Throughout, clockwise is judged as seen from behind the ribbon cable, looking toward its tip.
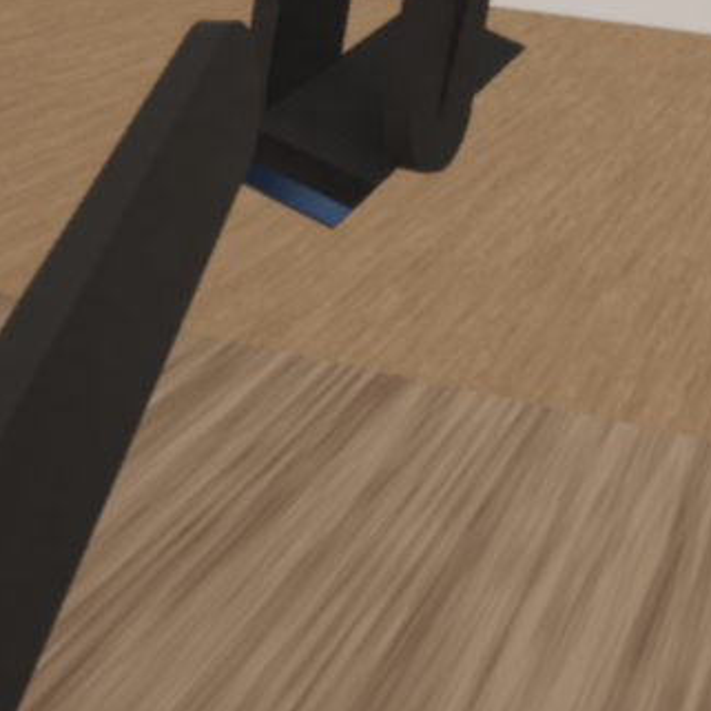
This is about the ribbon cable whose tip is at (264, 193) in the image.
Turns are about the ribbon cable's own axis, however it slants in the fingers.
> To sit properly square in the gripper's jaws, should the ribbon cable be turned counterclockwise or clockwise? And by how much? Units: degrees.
Clockwise, 16°
